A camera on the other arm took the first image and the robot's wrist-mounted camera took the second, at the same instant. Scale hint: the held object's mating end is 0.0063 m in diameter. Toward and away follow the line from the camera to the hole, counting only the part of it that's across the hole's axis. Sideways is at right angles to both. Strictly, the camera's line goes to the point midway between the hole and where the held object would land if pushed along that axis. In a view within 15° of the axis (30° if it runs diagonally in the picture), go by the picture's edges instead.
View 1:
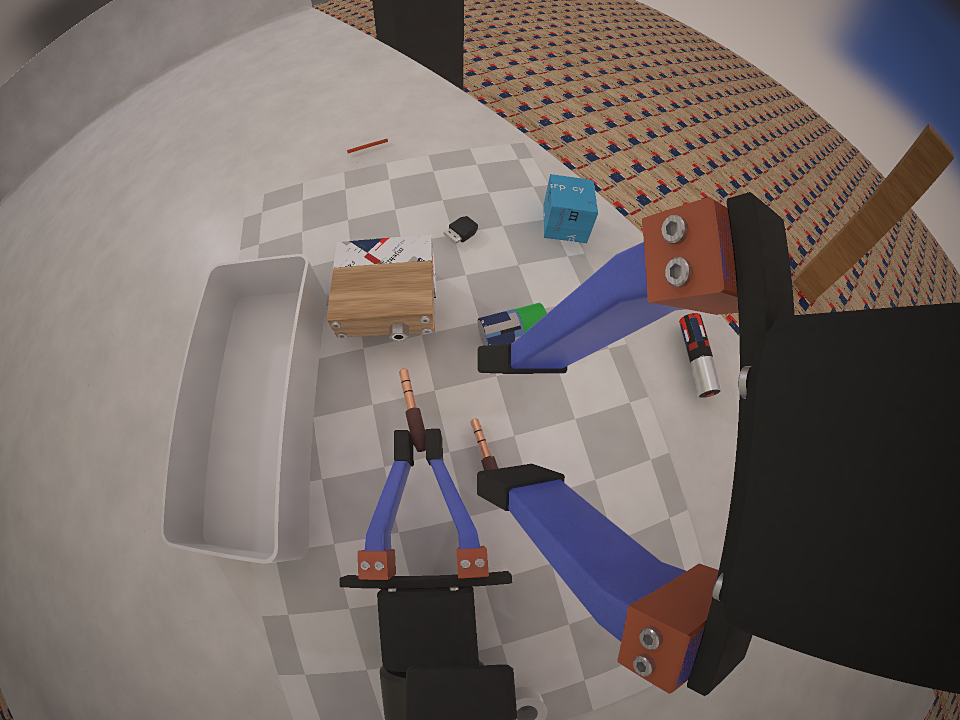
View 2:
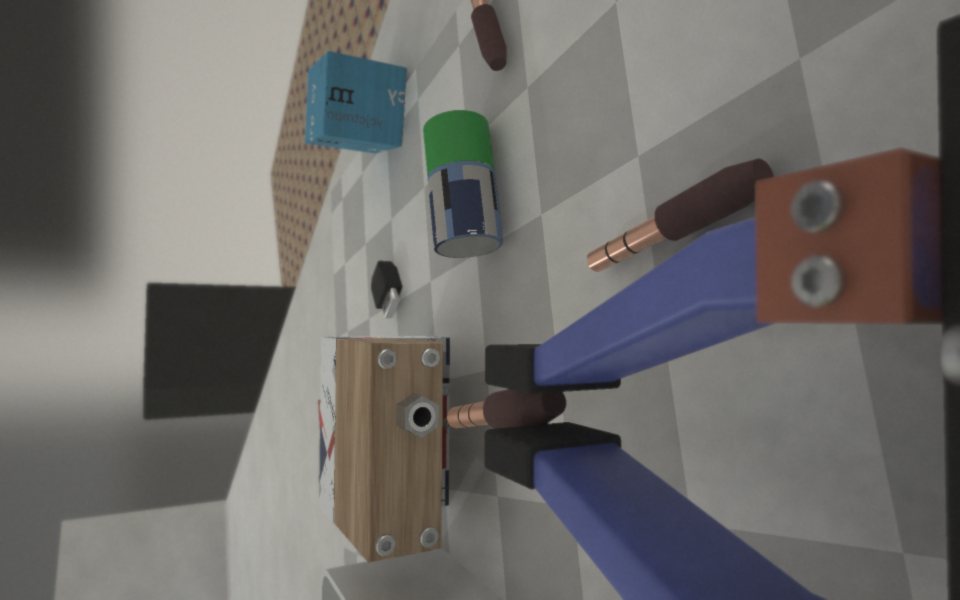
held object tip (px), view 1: (403, 370)
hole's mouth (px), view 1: (398, 337)
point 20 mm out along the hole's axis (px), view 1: (398, 363)
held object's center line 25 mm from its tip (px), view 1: (410, 403)
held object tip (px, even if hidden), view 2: (455, 417)
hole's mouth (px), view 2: (422, 416)
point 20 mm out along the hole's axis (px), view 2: (447, 426)
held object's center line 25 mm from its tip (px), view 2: (491, 411)
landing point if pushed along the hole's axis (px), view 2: (423, 407)
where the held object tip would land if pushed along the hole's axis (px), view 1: (403, 337)
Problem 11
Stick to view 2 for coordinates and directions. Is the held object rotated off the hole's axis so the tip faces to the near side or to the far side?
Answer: far side
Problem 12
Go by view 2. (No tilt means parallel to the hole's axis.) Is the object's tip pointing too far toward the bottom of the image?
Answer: Yes
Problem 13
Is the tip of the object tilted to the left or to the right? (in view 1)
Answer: The tip is tilted to the left.
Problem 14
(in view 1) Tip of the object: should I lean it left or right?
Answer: Right.
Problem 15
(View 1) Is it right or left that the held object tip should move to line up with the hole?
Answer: left
